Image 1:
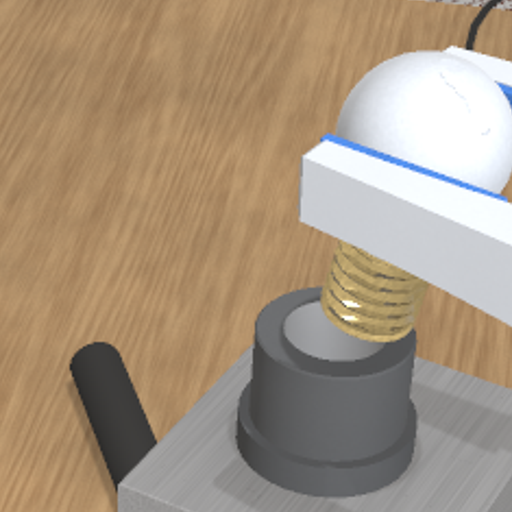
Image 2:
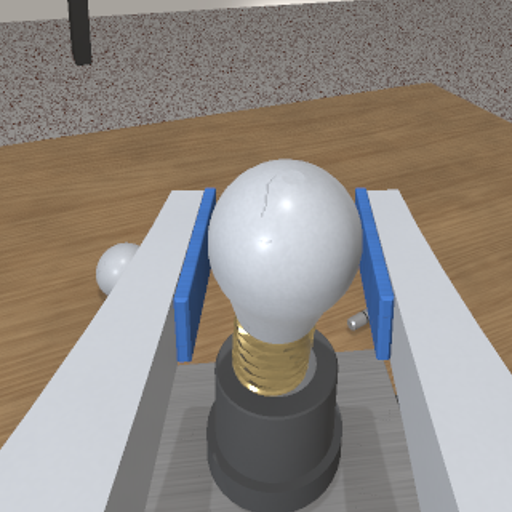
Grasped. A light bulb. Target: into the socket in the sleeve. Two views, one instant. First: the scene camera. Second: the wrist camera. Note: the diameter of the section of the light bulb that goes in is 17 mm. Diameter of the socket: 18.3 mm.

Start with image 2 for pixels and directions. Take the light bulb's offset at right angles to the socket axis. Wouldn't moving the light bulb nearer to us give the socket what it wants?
No

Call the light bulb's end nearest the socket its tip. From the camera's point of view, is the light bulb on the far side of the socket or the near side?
The near side

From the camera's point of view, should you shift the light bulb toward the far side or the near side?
The far side

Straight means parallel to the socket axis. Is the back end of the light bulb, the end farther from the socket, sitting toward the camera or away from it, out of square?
Toward the camera

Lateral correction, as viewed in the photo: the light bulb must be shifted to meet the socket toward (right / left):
Right

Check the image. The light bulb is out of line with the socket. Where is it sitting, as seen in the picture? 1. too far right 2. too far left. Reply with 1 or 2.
2

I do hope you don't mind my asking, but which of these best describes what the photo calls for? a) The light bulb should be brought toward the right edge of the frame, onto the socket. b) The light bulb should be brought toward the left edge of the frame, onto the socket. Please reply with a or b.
a

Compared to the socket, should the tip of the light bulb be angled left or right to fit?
Right.
